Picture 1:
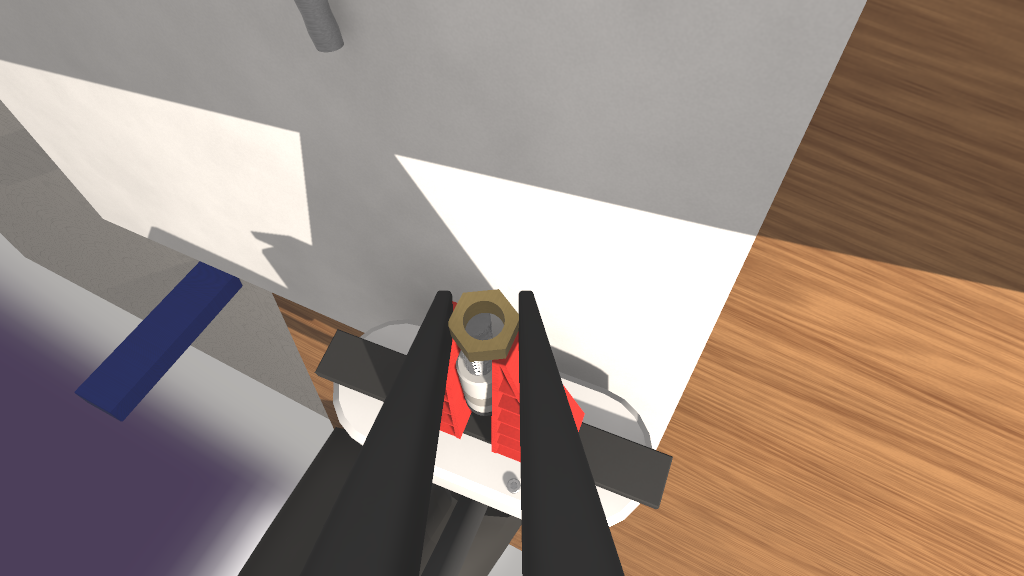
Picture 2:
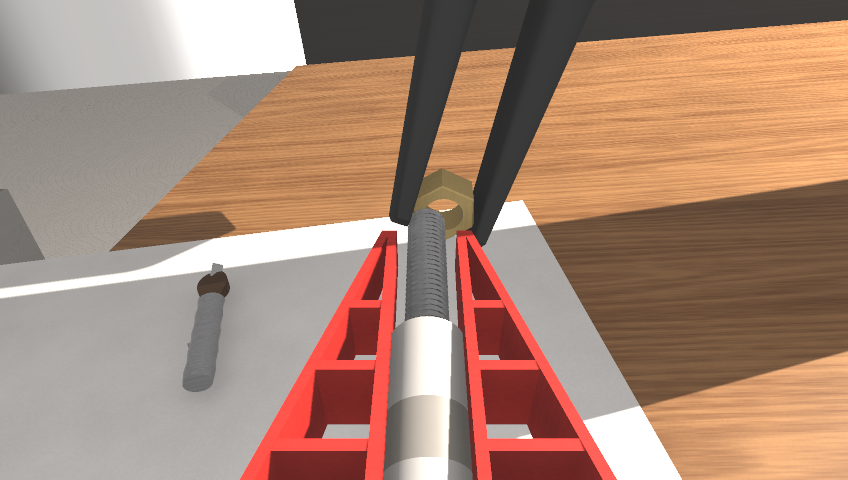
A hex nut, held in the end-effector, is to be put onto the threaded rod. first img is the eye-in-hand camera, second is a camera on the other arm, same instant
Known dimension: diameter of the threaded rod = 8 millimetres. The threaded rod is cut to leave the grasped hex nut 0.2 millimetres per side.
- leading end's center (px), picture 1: (485, 331)
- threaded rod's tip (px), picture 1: (472, 318)
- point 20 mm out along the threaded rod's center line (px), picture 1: (466, 279)
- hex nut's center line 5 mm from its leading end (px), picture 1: (484, 323)
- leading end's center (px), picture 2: (443, 215)
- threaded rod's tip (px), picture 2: (426, 222)
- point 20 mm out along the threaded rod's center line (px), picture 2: (426, 170)
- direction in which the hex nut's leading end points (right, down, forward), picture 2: [0.00, 0.66, -0.75]
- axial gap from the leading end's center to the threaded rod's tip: 0.0002 m
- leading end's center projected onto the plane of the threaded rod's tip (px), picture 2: (443, 215)
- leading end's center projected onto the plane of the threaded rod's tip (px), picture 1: (485, 331)

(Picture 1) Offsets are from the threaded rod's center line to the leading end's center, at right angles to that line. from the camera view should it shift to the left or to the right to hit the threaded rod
to the left

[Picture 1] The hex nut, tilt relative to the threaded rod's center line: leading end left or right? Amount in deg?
0 degrees

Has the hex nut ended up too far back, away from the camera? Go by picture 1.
No

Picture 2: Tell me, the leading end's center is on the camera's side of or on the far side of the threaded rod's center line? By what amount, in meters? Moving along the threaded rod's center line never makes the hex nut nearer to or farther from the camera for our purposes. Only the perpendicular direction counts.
camera's side, 0.0017 m
